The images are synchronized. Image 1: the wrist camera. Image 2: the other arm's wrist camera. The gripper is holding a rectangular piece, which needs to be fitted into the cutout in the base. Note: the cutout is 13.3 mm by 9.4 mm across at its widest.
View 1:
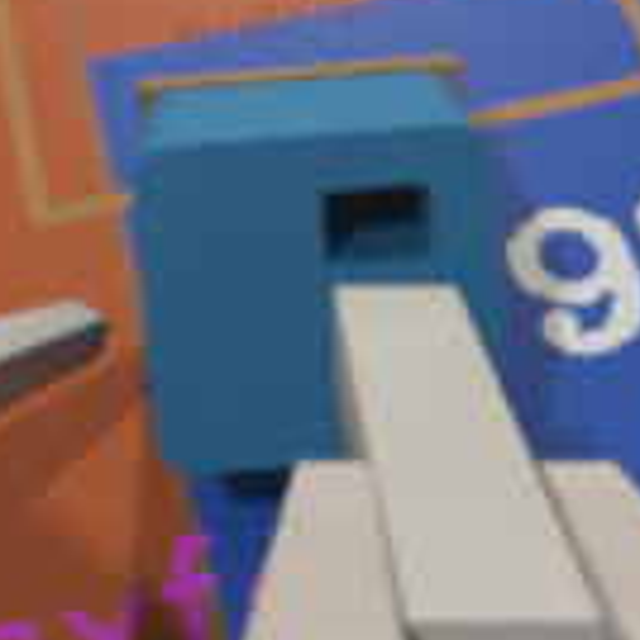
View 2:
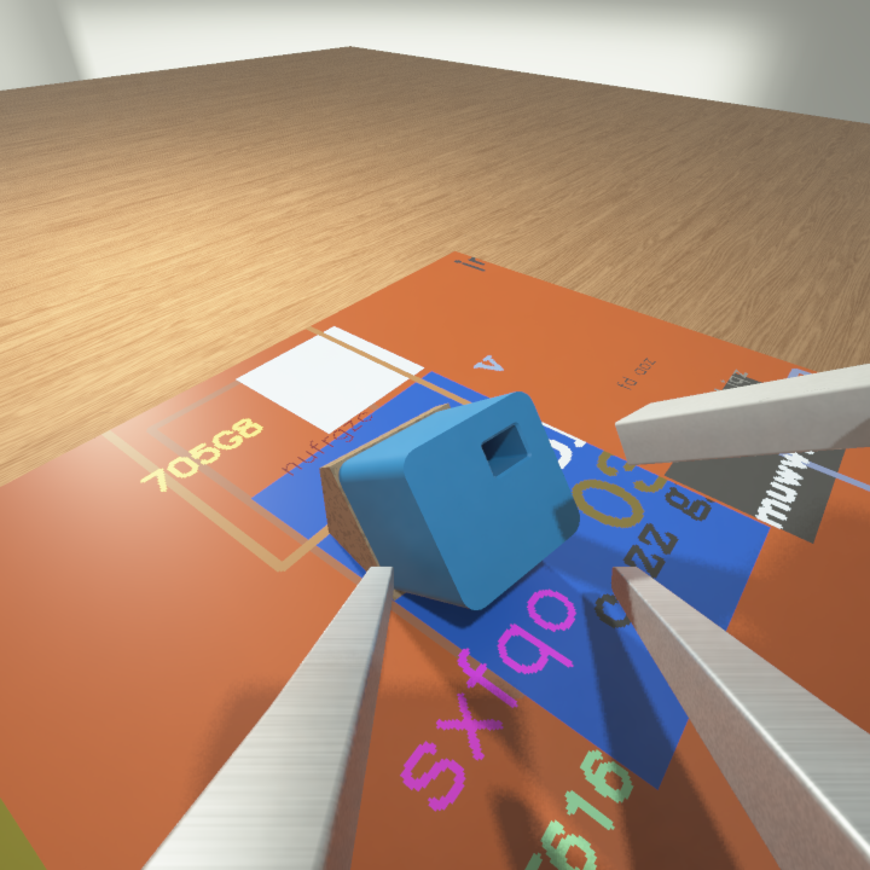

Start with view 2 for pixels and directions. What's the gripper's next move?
Twist the rectangular piece 4.7° counterclockwise, as seen from its back end. Move the rectangular piece 1.3 mm away from the camera. Then guide it straight in.
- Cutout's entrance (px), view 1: (378, 226)
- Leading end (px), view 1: (395, 328)
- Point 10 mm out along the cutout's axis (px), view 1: (383, 247)
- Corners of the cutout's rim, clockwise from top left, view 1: (323, 195), (427, 186), (432, 258), (328, 266)
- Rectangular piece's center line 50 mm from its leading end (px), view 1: (453, 519)
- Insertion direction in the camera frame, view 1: [0.00, -0.14, 0.99]
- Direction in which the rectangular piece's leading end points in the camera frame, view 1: [-0.01, -0.14, 0.99]
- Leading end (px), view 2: (640, 433)
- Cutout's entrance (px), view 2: (506, 450)
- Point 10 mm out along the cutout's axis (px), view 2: (532, 447)
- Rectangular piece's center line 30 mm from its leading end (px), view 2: (799, 412)
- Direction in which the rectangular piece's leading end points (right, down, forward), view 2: [-0.54, 0.11, 0.83]
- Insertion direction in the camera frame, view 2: [-0.53, 0.11, 0.84]
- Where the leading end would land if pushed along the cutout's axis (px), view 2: (503, 450)
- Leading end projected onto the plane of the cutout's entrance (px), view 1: (367, 224)

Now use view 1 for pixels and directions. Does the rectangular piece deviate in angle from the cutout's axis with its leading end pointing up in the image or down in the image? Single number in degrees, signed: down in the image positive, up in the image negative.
0.1

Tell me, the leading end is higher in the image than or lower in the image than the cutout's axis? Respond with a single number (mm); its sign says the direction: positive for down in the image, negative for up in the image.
-0.3
